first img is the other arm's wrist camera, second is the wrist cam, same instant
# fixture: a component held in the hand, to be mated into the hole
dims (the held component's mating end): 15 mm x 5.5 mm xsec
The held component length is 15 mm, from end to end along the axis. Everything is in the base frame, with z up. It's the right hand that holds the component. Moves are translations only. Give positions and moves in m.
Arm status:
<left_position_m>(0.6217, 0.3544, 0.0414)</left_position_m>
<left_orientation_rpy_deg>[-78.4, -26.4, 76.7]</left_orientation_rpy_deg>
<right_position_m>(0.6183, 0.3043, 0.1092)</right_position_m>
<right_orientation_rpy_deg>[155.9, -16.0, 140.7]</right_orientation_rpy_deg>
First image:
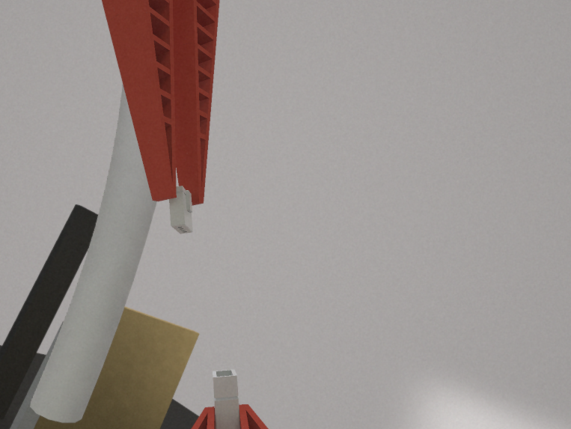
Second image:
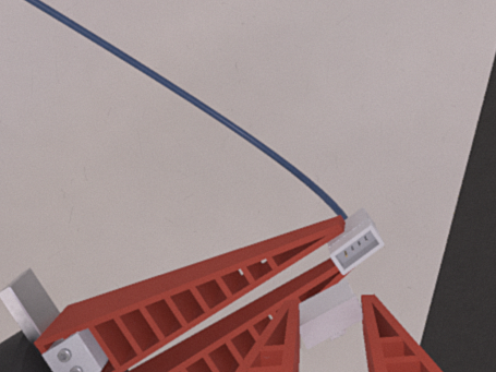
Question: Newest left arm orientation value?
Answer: [-78.4, -26.4, 76.7]
